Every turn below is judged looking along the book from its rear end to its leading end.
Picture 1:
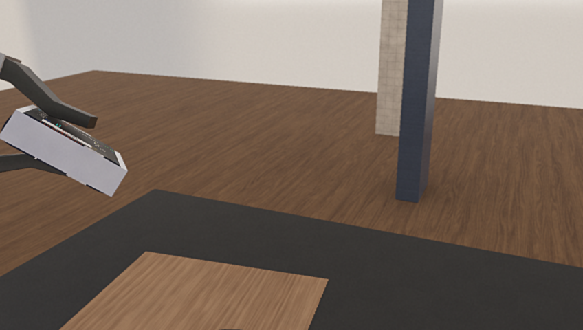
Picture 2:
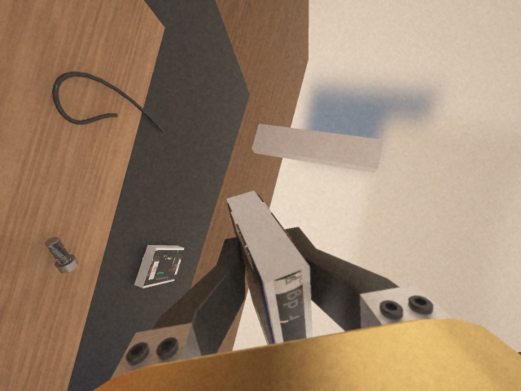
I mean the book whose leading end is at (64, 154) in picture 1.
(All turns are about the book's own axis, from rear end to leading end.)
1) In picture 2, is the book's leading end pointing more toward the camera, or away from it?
away

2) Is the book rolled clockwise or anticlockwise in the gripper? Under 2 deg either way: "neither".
anticlockwise

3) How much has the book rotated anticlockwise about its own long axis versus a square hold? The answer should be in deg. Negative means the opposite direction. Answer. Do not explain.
13
